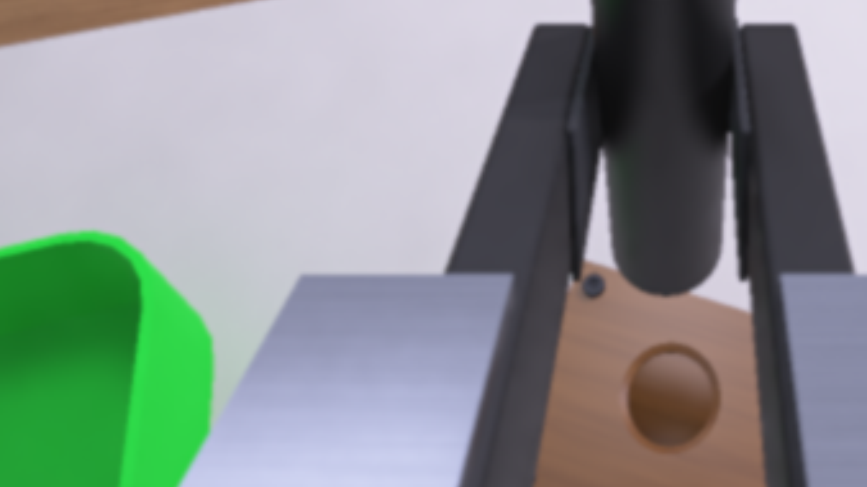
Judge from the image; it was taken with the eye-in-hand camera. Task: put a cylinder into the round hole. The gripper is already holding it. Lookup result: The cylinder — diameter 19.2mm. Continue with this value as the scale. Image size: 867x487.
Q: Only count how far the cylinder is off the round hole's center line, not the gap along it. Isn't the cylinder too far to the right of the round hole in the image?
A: Yes
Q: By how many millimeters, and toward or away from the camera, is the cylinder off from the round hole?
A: 1.7 mm away from the camera.
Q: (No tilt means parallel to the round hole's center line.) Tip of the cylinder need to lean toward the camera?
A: No
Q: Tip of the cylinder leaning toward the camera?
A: Yes
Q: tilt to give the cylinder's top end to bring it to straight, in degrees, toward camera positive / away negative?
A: +5°
